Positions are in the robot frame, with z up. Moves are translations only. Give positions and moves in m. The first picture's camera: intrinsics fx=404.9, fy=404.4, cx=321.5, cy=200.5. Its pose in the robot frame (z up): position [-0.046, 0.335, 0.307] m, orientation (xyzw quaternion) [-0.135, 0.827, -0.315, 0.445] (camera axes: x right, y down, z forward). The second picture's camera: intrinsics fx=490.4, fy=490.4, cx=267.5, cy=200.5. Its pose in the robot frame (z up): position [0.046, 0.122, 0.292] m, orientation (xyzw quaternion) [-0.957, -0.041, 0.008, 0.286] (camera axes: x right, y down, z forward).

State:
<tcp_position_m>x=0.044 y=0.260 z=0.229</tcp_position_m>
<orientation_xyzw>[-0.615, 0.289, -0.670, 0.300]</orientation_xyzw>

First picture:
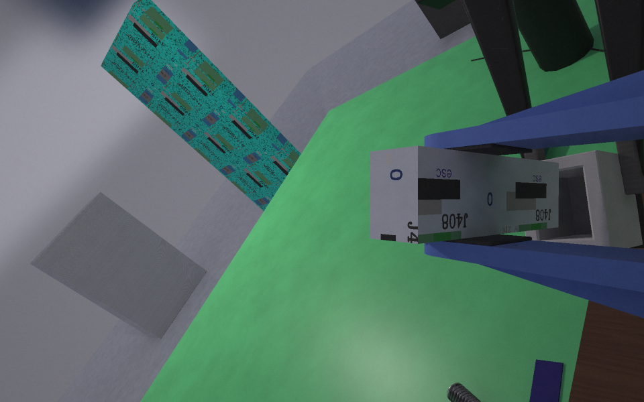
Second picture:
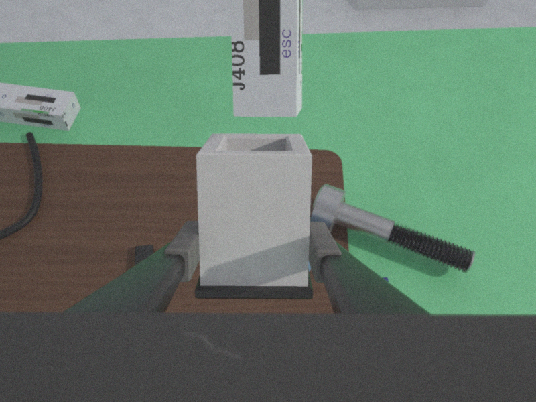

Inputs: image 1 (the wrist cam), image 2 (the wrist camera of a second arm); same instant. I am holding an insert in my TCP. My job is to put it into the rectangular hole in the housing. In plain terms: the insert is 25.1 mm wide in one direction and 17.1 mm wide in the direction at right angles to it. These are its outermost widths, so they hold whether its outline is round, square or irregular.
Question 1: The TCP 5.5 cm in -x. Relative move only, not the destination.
x=-0.055 y=0.000 z=0.000
